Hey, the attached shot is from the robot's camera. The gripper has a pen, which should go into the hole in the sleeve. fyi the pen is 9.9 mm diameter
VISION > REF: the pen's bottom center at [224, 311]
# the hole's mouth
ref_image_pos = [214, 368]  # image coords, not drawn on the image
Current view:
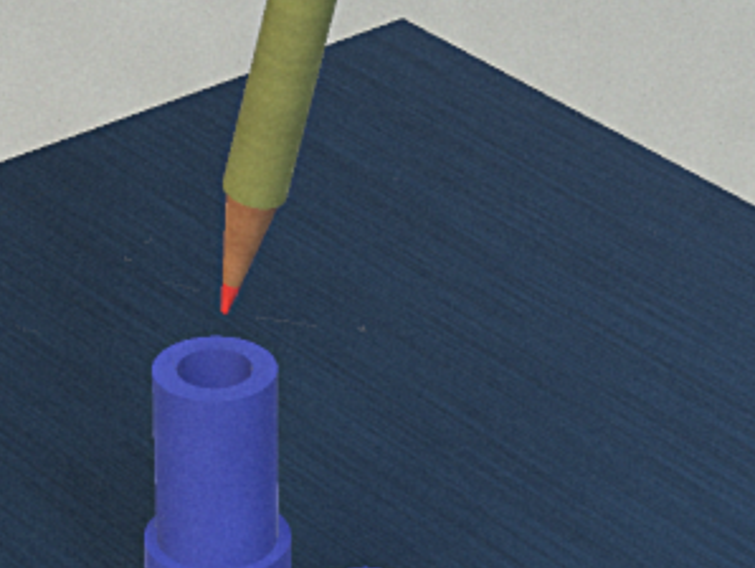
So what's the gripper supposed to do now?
Swing the pen's upper end 12° left and 4° to the far side, pivoting on its bottom. Shift the pen 2 mm left and 2 mm to the near side. Then slide it straight in.
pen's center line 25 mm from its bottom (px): [258, 176]
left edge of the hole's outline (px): [176, 369]
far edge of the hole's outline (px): [214, 348]
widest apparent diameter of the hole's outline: 76 px
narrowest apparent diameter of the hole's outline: 40 px
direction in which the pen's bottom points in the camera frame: [-0.24, 0.78, 0.58]
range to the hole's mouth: 54.6 cm
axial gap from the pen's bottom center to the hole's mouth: 9 mm
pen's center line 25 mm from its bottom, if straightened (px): [222, 167]
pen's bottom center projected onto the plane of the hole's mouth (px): [225, 361]
